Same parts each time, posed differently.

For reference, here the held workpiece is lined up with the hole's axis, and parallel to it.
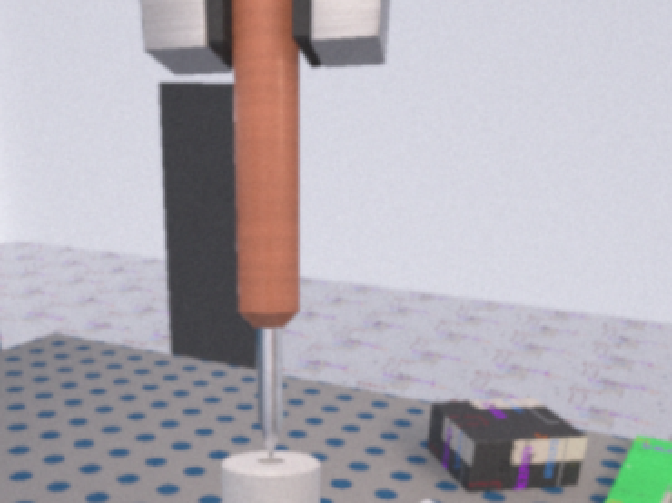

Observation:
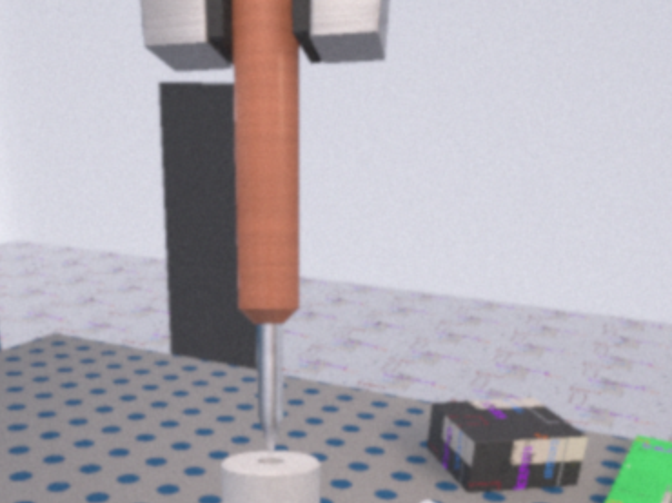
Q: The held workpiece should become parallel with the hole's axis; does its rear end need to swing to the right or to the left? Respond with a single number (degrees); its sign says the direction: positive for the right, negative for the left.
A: 0

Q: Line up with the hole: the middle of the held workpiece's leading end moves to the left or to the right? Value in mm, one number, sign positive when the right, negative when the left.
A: 0.0
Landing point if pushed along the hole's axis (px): (271,460)

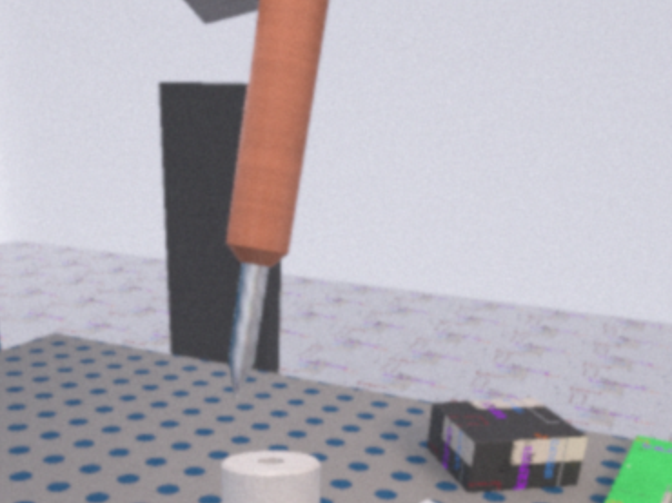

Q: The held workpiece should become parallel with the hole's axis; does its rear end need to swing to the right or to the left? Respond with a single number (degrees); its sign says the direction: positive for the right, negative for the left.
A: -10

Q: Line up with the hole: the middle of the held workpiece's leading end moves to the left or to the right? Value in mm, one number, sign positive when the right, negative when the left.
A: 4.4
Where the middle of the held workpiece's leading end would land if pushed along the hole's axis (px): (237,461)

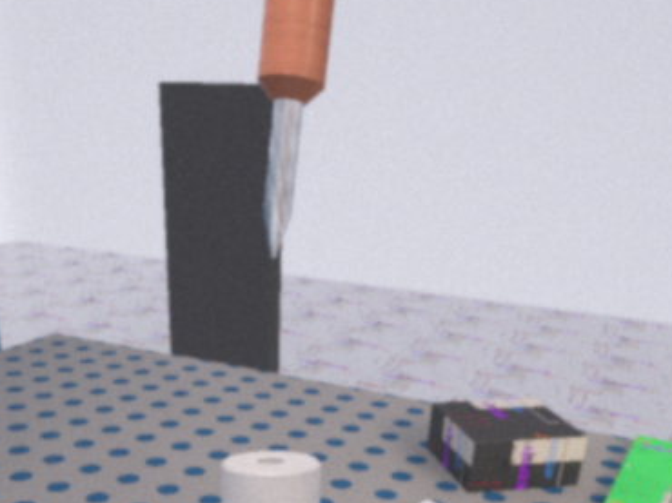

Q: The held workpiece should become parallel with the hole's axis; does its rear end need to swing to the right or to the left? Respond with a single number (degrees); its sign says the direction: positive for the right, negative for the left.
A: -7

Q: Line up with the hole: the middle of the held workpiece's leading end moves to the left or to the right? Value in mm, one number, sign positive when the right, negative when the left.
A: -0.5
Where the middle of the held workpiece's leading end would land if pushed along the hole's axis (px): (275,468)
